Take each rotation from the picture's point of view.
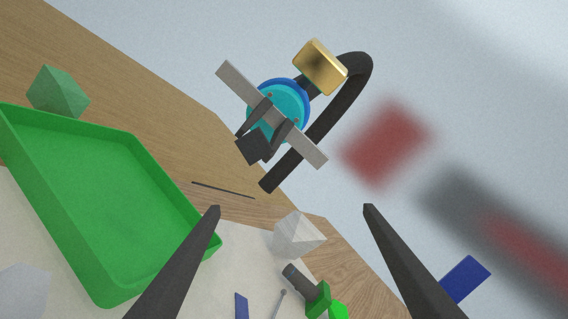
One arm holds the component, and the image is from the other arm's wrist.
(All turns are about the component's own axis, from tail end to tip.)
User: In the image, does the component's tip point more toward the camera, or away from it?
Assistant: toward
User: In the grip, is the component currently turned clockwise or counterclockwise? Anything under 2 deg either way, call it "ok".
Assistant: clockwise
